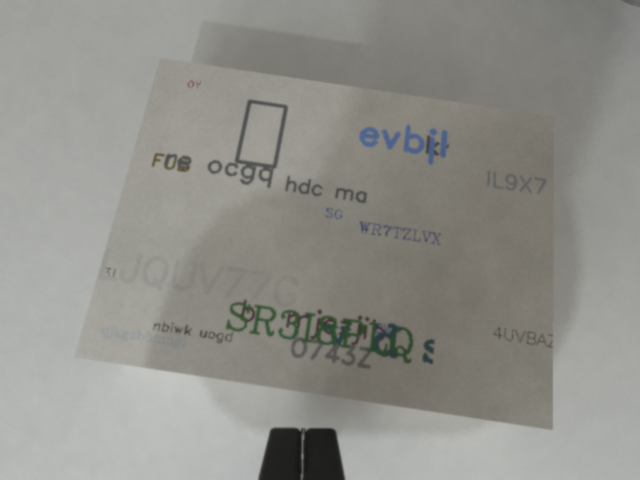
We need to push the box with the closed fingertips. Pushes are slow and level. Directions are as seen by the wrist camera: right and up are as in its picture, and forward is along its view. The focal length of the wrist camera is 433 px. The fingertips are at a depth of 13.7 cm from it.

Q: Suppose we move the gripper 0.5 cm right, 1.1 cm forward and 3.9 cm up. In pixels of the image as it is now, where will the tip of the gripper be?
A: [317, 322]

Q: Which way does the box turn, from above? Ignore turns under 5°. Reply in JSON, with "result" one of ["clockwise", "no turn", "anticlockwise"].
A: {"result": "no turn"}

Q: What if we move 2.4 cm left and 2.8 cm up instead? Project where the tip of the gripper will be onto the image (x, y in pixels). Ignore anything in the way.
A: [228, 366]

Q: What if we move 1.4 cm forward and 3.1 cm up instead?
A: [304, 345]
